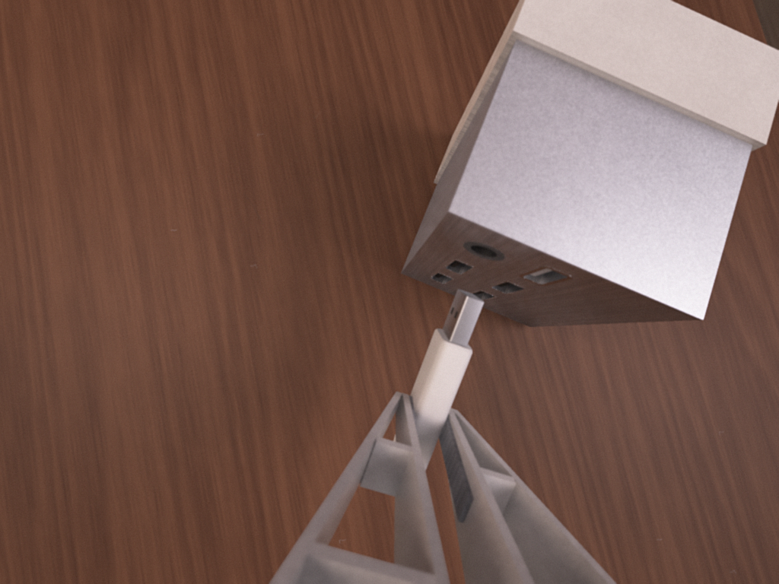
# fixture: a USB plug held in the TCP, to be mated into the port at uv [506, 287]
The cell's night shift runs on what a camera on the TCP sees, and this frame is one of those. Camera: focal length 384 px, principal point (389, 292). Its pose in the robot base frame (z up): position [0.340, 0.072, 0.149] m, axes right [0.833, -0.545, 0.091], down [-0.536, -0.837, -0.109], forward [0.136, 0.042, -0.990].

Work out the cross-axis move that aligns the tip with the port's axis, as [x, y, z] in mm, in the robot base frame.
[7.0, -10.1, -12.4]

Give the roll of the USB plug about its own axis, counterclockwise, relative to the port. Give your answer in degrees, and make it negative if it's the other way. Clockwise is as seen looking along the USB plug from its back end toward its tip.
-1

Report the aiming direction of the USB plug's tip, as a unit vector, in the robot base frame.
[0.76, 0.59, 0.27]

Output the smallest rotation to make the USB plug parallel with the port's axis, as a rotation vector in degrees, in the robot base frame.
[-9, 13, -3]

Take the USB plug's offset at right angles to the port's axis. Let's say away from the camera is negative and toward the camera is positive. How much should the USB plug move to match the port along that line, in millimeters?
-15 mm

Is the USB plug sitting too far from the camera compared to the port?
No

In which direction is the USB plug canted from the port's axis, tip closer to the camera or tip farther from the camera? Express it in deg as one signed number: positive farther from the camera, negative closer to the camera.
-16

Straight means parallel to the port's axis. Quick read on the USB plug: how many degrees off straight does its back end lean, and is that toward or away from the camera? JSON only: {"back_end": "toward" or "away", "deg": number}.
{"back_end": "away", "deg": 16}

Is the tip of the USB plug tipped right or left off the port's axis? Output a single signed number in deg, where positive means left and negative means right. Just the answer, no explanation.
-1
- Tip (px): (470, 294)
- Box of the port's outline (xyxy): [490, 281, 525, 293]
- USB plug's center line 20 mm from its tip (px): (442, 366)
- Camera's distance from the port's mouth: 11.6 cm
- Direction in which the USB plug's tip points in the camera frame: [0.33, -0.93, -0.14]
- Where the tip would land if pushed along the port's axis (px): (482, 263)
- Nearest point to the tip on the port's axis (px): (496, 315)
